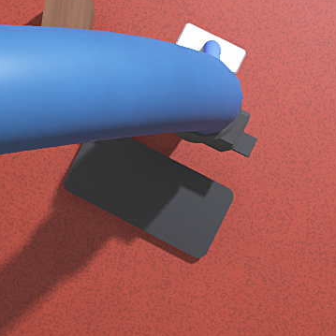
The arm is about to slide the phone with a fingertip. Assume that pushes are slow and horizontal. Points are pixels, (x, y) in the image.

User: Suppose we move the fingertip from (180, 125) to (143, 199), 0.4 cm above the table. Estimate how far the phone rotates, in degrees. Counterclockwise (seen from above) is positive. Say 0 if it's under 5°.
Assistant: 0
